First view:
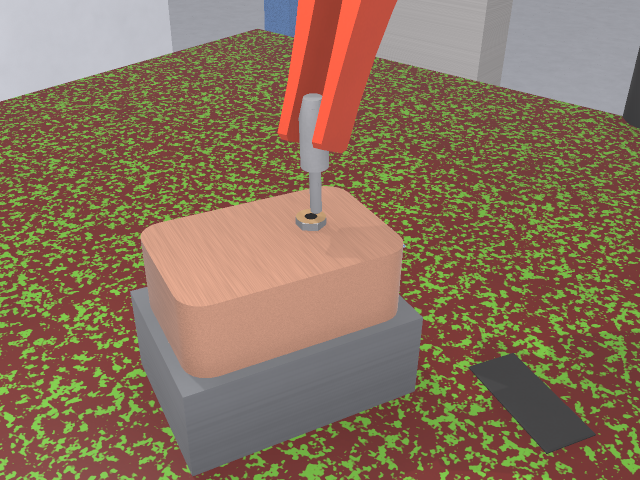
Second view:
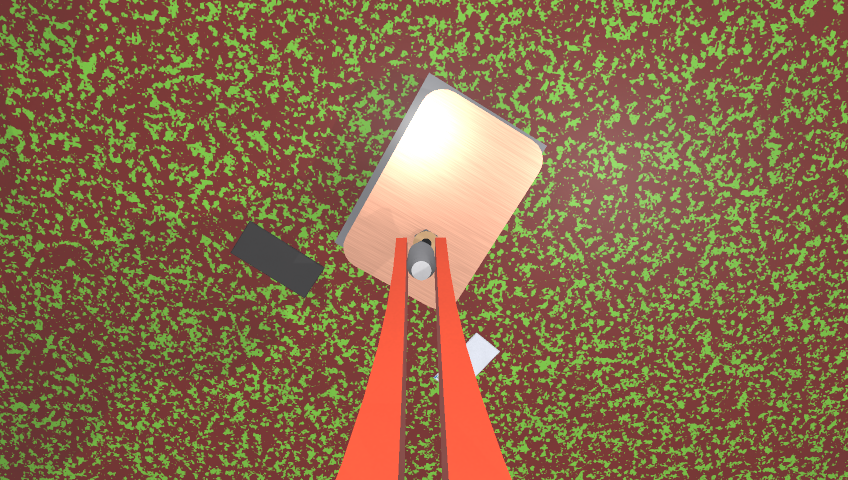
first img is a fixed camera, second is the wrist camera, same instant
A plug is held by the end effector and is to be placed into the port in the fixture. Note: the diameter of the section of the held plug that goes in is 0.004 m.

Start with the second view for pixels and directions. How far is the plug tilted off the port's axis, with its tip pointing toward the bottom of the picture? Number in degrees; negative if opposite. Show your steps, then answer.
Tip at [421, 245]
30 mm back along its center line: [421, 262]
If it were straight, that would be at [421, 268]
The difference has a component of 5.9 px toward the top of the picture
At about 2.88 px/mm, that's 5.9 / 2.88 = 2.0 mm
Its back end leans asin(2.0 / 30) = 4° that way, so its tip points toward the bottom of the picture
Final answer: 4
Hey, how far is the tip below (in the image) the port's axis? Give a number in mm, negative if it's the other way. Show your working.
Tip at [421, 245], port at [426, 243]
Gap along the axis ≈ 2.2 mm
Pushed straight in, it lands at [421, 244]
Its miss has a component of 0.6 px toward the bottom of the picture
Scale that way ≈ 2.42 px/mm
Offset = 0.6 / 2.42 = 0.2 mm
Final answer: 0.2
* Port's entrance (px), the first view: [310, 216]
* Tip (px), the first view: [316, 211]
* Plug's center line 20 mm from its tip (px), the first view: [314, 160]
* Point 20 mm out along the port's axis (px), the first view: [311, 163]
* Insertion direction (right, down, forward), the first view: [-0.01, 0.85, 0.52]
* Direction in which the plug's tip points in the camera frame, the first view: [0.02, 0.82, 0.57]
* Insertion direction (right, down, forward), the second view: [-0.01, -0.24, 0.97]
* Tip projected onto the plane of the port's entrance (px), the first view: [316, 217]
